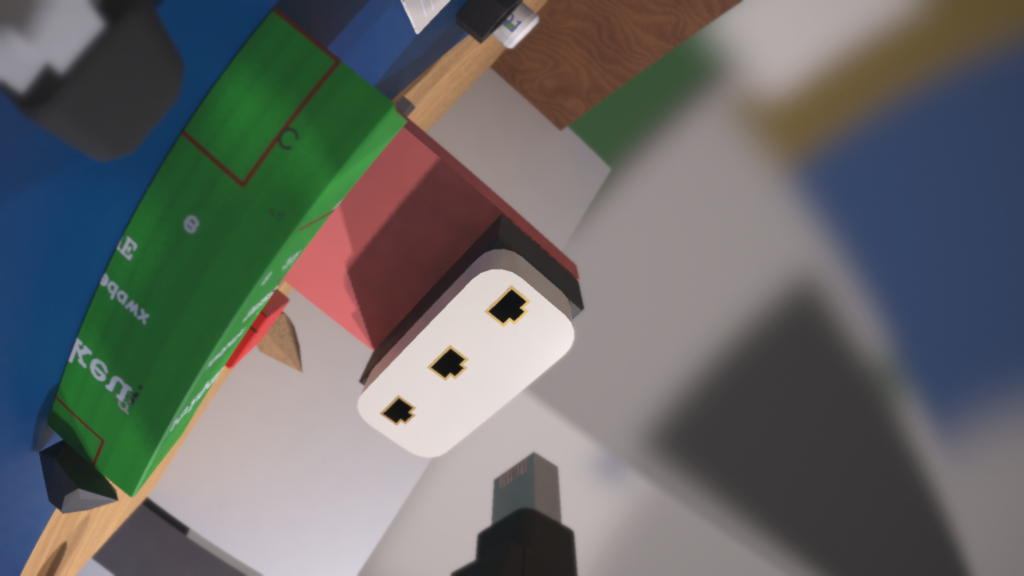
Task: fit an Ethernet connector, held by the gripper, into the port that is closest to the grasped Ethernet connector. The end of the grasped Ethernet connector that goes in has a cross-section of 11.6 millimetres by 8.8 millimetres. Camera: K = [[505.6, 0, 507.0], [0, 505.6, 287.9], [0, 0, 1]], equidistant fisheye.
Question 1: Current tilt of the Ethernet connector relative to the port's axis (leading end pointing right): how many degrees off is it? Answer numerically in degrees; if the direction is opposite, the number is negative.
-1
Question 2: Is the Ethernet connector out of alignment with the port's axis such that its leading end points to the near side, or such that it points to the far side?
near side
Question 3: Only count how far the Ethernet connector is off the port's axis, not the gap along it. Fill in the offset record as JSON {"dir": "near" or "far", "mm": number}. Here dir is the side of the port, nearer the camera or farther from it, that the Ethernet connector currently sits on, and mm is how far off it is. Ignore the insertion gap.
{"dir": "near", "mm": 7}
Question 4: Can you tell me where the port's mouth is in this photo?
(507, 306)
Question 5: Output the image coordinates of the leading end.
(525, 472)
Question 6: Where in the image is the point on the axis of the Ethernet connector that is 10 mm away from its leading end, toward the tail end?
(525, 512)
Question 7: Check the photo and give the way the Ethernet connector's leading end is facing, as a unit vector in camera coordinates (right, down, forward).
[0.02, -0.47, 0.88]
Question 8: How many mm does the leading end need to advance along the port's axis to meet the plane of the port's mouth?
83 mm
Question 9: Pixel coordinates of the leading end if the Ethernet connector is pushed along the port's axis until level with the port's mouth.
(527, 290)
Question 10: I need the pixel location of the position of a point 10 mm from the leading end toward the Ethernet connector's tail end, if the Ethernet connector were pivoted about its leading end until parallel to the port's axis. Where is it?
(524, 510)
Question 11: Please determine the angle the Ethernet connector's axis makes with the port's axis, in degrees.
2
